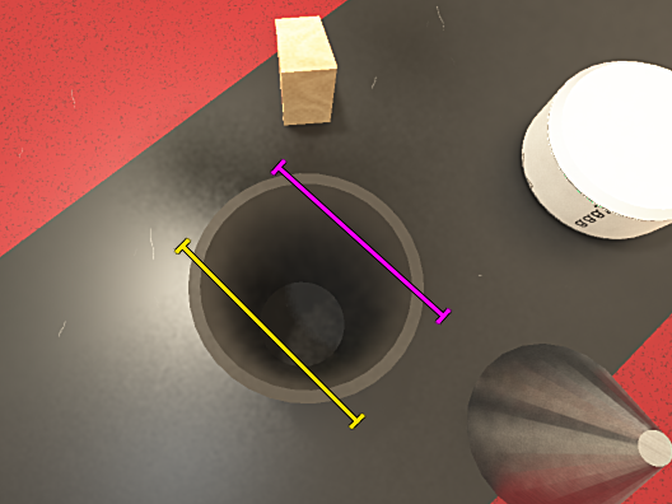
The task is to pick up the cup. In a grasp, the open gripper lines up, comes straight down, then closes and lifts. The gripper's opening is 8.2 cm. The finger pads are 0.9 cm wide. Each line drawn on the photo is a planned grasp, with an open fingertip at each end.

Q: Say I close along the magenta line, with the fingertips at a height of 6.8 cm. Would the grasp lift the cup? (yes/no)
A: no
